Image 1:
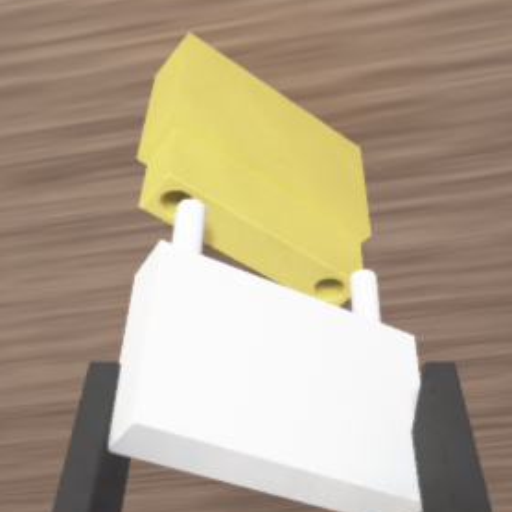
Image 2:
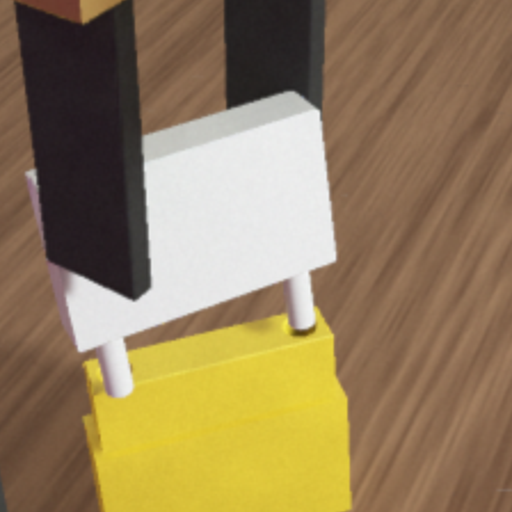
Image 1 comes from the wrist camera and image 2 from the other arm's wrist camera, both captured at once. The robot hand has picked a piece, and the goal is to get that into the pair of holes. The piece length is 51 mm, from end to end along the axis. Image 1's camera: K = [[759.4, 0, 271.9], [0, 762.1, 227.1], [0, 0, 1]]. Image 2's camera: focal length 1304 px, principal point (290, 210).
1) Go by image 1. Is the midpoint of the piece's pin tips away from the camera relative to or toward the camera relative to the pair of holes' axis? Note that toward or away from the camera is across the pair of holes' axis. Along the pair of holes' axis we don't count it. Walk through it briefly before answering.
Image 1: leading end at (281, 243), pair of holes at (257, 249)
Image 2: leading end at (212, 356), pair of holes at (208, 348)
Let g be the gap along the axis, d the offset away from image 1's camera, and s the offset to the right in image 1
s ≈ 5.2 mm
In image 1 it looks -1.4 mm out along the axis: 0.7 g + 0.72 d - 0.02 s = -1.4
In image 2 it looks 0.7 mm across the axis (right is positive): -0.75 d - 0.67 s = 0.7
Solving: g = 3.9 mm, d = -5.6 mm
Final answer: Toward

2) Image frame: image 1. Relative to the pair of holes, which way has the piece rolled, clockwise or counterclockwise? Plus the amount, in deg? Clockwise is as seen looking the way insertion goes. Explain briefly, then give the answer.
Across its leading end, its midline runs from (179, 202) to (373, 280)
Matched to the pair of holes, that would run from (187, 193) to (364, 287)
So it's rolled about 8° counterclockwise
Final answer: Counterclockwise, 8°

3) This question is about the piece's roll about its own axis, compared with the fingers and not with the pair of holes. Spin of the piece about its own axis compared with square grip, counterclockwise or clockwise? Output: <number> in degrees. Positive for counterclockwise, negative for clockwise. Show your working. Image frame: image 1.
Across its leading end, its midline runs from (179, 202) to (373, 280)
Square in the fingers, that would run from (169, 241) to (394, 245)
So it's rolled about 30° clockwise
Final answer: -30

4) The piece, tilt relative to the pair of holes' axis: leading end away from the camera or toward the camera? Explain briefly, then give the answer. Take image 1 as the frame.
If it were straight, the piece would be seen about 44° from end-on
It's seen about 49° from end-on
Its tail end leans 49 - 44 = 5° away from the camera, so its leading end points toward the camera
Final answer: Toward
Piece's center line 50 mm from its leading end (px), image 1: (278, 473)
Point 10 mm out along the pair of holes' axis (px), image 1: (255, 283)
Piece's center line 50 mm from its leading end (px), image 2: (175, 144)
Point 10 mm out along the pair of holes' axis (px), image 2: (204, 311)
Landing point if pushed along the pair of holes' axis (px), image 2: (214, 370)
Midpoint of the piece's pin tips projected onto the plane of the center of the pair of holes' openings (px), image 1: (281, 231)
